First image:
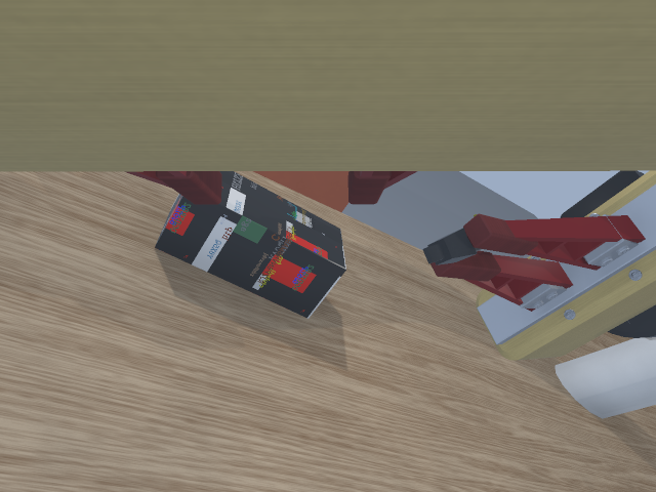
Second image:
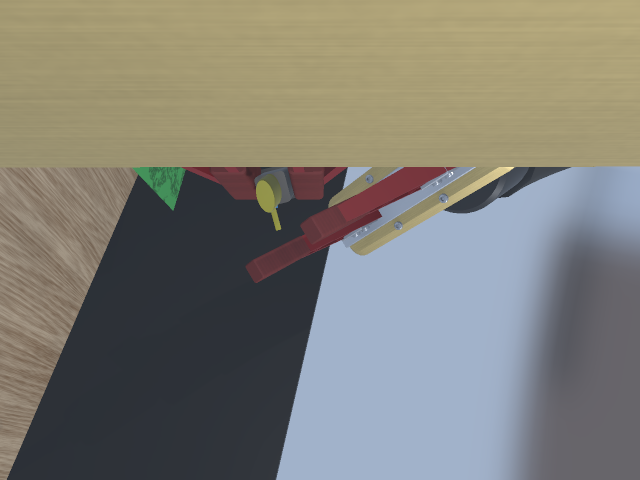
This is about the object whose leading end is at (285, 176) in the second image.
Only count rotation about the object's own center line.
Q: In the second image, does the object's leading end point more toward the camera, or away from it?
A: Away

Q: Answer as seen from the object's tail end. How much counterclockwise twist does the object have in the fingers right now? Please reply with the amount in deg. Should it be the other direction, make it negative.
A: 14
